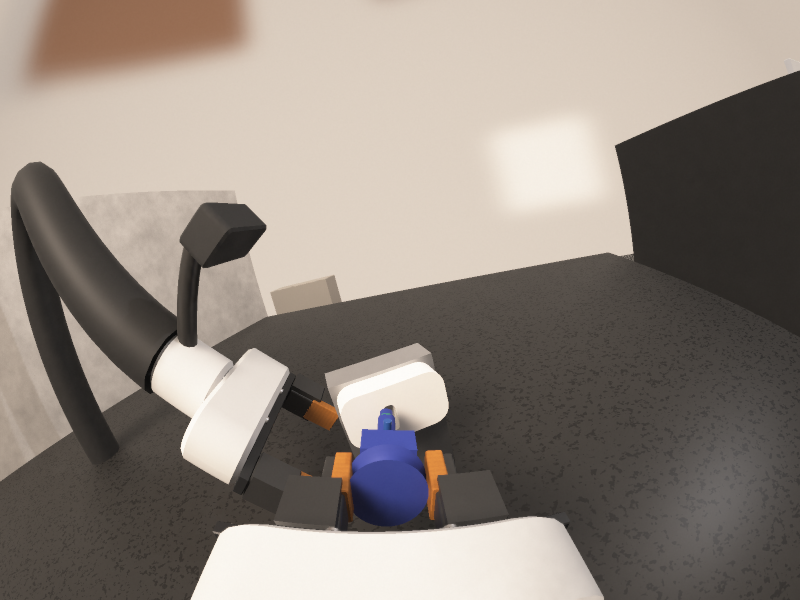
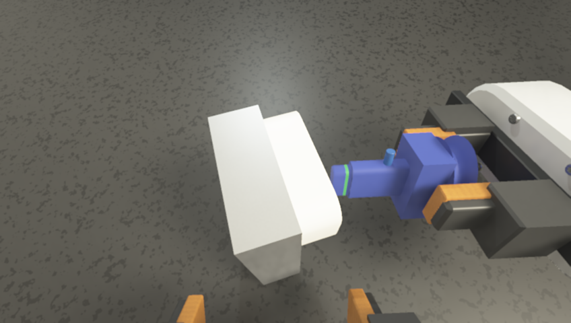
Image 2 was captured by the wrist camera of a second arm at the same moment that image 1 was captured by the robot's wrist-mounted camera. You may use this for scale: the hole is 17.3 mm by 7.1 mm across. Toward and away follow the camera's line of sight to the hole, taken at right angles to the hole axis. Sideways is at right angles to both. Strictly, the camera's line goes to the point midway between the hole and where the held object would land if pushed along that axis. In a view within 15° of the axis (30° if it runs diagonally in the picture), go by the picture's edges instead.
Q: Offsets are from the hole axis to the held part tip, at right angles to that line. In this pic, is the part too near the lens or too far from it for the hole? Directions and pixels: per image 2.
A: Too near
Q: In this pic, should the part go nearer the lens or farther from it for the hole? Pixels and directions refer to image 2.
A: Farther
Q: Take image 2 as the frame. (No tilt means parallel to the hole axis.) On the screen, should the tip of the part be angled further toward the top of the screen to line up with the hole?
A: No
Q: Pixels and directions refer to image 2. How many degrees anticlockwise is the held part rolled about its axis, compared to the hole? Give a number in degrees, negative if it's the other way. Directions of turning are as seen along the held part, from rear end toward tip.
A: -17
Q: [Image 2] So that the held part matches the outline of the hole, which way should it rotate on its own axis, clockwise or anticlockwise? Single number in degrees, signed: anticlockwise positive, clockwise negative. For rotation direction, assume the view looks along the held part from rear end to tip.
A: 17
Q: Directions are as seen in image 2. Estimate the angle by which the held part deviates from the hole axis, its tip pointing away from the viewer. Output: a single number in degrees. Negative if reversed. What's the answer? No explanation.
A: 6
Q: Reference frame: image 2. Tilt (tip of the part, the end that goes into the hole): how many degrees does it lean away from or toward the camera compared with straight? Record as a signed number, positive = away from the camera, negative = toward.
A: 6°
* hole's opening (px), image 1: (391, 418)
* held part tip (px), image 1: (385, 421)
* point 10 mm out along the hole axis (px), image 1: (396, 426)
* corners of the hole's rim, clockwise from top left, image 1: (382, 407), (393, 403), (401, 427), (389, 432)
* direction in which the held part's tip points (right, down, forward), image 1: [-0.05, -0.21, 0.98]
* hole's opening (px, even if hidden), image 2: (316, 180)
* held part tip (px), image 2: (331, 181)
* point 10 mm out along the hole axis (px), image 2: (334, 174)
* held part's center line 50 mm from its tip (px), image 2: (435, 175)
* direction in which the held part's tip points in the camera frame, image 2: [-1.00, 0.05, 0.00]
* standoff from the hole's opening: 5.9 mm
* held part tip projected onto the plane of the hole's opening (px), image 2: (320, 184)
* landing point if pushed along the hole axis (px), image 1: (383, 416)
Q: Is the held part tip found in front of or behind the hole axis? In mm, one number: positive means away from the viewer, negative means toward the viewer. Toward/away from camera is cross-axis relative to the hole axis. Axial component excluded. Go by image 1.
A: -4.0
